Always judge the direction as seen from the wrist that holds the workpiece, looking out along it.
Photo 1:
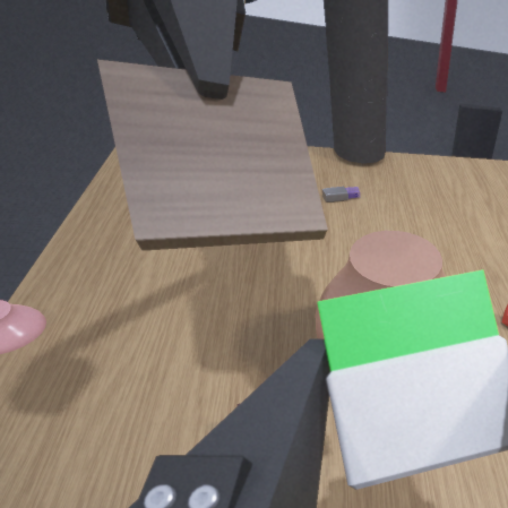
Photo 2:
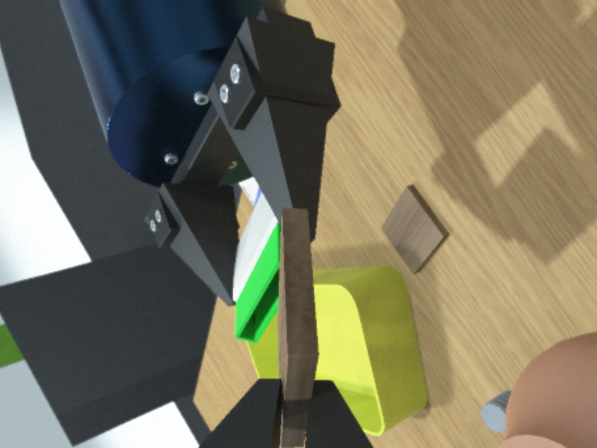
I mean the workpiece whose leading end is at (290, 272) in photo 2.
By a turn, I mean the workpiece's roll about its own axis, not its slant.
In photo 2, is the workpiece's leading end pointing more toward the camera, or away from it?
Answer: Away

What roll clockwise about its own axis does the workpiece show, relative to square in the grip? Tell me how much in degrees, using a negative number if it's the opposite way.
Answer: 7
